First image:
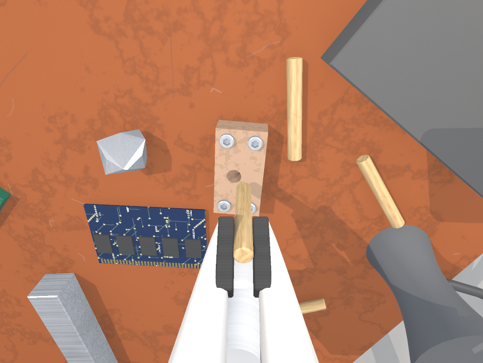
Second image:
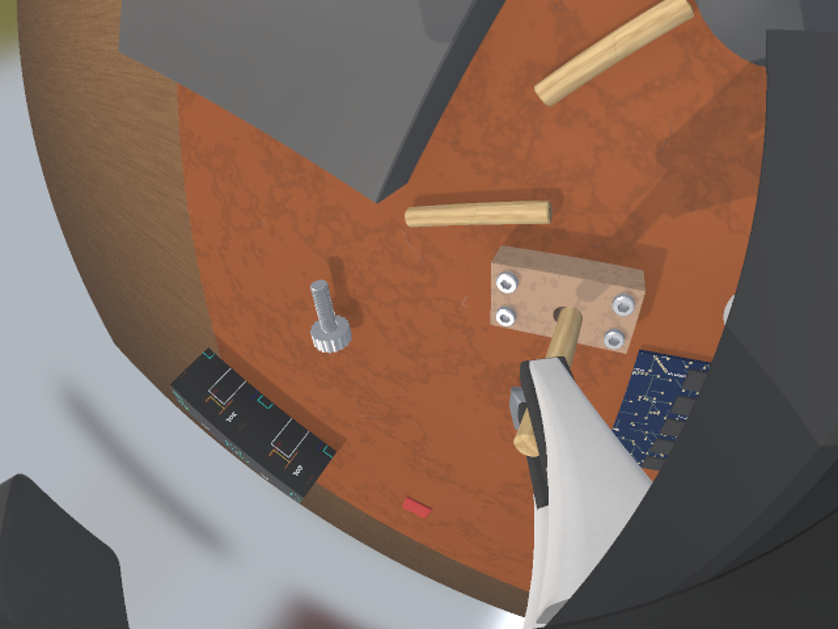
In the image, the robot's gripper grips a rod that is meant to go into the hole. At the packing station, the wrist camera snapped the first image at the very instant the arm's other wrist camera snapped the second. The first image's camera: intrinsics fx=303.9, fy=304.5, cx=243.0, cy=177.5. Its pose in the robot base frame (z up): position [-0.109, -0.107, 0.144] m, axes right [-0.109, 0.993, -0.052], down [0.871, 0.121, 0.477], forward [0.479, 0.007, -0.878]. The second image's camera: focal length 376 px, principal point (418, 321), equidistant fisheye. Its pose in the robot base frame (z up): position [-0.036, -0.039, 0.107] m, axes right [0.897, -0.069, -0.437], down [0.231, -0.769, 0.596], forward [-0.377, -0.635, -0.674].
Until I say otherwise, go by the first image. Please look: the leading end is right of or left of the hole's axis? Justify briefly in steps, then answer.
Leading end at (243, 188), hole at (233, 176)
Gap along the axis ≈ 6.3 mm
Pushed straight in, it lands at (244, 181)
Its miss has a component of 10.8 px right
Scale that way ≈ 2.02 px/mm
Offset = 10.8 / 2.02 = 5.3 mm
So: right

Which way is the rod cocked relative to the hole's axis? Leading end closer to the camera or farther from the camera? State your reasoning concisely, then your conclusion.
Leading end at (243, 188)
30 mm back along its center line: (243, 225)
If it were straight, that would be at (239, 226)
The difference has a component of 1.8 px closer to the camera
At about 2.05 px/mm, that's 1.8 / 2.05 = 0.9 mm
Its back end leans asin(0.9 / 30) = 2° that way, so its leading end points farther from the camera
So: farther

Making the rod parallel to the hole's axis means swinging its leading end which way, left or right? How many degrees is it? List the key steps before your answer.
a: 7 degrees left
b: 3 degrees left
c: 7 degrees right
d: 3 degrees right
Leading end at (243, 188)
30 mm back along its center line: (243, 225)
If it were straight, that would be at (239, 226)
The difference has a component of 3.7 px right
At about 2.55 px/mm, that's 3.7 / 2.55 = 1.5 mm
Its back end leans asin(1.5 / 30) = 3° that way, so its leading end points left
So: d

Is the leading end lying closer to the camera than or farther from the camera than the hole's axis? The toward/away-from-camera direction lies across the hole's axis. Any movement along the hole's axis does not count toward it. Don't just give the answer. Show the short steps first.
The first image: leading end at (243, 188), hole at (233, 176)
The second image: leading end at (571, 316), hole at (564, 316)
Let g be the gap along the axis, d the offset away from the first image's camera, and s the offset to the right in the first image
s ≈ 5.4 mm
In the first image it looks 4.7 mm out along the axis: 0.48 g + 0.88 d - 0.03 s = 4.7
In the second image it looks -0.5 mm out along the axis: 0.6 g - 0.01 d - 0.8 s = -0.5
Solving: g = 6.4 mm, d = 2.0 mm
So: farther
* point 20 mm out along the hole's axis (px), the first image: (230, 198)
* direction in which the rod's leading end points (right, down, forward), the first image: [0.00, -0.46, 0.89]
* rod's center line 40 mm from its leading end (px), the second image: (539, 419)
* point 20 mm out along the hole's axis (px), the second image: (552, 359)
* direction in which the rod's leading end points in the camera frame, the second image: [0.47, -0.55, 0.69]
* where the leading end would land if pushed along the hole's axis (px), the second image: (574, 303)

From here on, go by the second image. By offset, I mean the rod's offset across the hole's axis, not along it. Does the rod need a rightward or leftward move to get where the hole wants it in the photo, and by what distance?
Leftward, 2.2 mm

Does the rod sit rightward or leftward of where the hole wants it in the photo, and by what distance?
Rightward, 2.2 mm
